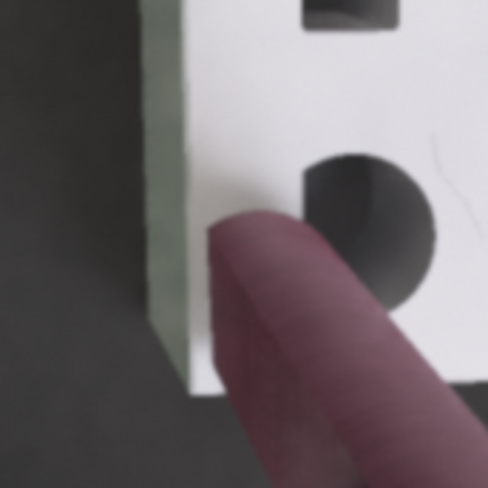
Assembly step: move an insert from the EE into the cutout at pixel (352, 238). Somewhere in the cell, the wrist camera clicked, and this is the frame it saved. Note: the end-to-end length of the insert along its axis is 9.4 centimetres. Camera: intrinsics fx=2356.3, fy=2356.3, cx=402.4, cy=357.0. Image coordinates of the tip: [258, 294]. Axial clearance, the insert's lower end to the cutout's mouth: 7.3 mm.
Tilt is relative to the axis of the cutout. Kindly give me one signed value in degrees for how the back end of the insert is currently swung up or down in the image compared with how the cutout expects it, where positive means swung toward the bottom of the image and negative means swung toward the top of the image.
+3°
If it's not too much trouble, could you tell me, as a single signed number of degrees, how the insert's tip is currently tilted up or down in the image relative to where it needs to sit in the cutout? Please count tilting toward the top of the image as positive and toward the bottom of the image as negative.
+3°
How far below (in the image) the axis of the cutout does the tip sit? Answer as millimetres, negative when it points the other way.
+4.2
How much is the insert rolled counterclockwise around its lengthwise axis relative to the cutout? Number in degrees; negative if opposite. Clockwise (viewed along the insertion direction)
+2
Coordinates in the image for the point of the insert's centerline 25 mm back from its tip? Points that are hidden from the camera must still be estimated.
[299, 357]
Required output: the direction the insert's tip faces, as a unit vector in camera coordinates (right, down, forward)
[-0.21, -0.25, 0.95]
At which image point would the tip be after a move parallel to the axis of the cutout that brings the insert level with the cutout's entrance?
[247, 282]
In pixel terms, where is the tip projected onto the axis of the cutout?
[365, 249]
